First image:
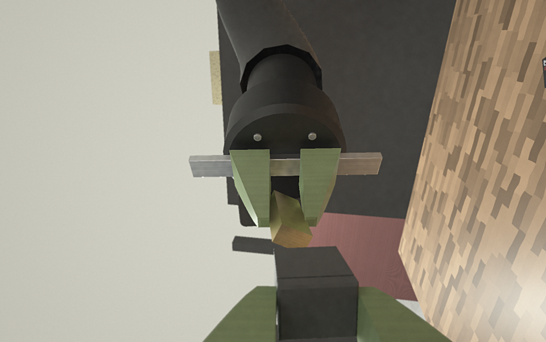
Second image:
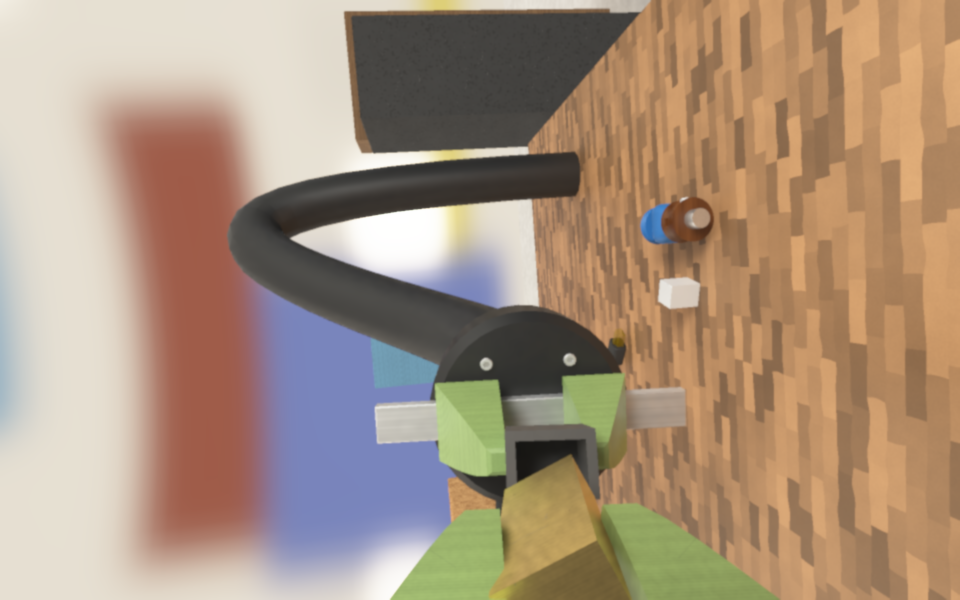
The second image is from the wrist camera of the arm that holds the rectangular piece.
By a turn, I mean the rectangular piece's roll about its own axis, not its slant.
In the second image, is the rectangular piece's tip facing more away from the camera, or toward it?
Away
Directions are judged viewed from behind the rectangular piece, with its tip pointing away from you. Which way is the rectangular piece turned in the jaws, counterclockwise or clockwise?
Counterclockwise
